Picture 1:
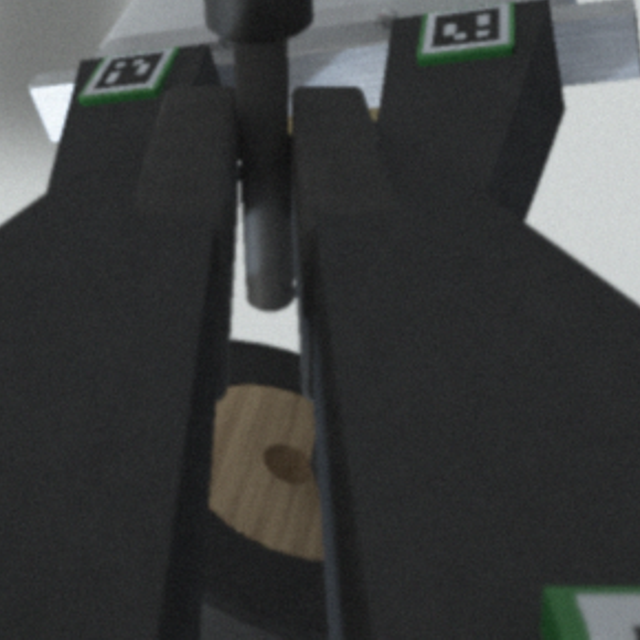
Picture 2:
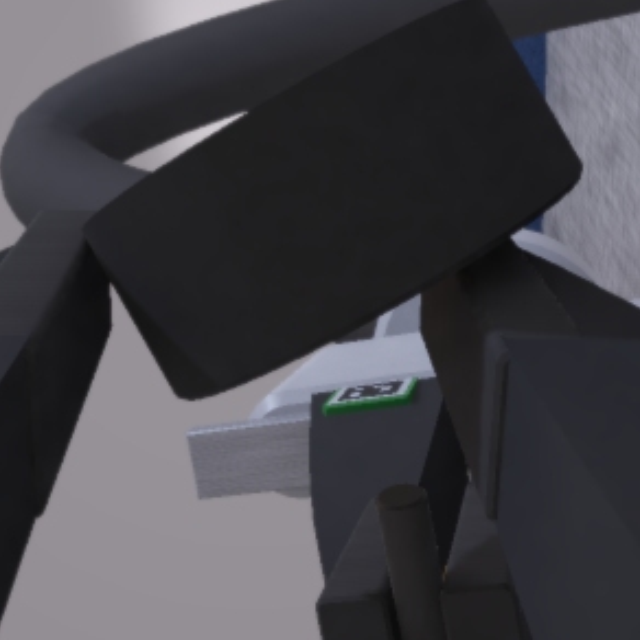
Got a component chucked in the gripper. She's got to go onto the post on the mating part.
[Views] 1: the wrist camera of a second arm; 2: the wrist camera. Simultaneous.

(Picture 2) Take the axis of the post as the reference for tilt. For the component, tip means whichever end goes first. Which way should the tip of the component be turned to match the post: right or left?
Left
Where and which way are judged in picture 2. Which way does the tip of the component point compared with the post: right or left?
Right
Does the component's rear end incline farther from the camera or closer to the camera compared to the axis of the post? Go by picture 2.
farther
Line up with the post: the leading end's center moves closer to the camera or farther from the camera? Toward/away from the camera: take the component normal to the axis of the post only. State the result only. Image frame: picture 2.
closer
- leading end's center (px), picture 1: (288, 463)
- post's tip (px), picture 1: (270, 298)
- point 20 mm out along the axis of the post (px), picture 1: (276, 425)
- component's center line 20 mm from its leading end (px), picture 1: (239, 580)
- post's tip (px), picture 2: (400, 494)
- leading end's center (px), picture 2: (377, 284)
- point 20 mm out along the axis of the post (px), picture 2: (368, 326)
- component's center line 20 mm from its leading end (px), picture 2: (286, 127)
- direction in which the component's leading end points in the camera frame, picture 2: [0.50, 0.87, -0.02]
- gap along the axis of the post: 23.9 mm
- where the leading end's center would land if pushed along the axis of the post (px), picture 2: (414, 483)
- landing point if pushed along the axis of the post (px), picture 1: (283, 311)
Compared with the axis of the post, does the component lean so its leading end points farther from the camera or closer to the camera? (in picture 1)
farther
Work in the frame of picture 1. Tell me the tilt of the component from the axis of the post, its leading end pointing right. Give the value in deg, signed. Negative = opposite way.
21
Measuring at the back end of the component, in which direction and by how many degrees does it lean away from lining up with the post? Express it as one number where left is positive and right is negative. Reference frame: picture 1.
+21°
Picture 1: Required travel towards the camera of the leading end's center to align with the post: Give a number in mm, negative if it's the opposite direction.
-2.5
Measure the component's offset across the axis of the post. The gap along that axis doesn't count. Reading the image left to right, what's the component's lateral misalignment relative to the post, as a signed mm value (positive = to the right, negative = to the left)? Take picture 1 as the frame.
+1.4 mm
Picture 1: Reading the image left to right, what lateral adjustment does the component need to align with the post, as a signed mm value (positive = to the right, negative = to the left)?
-1.4 mm
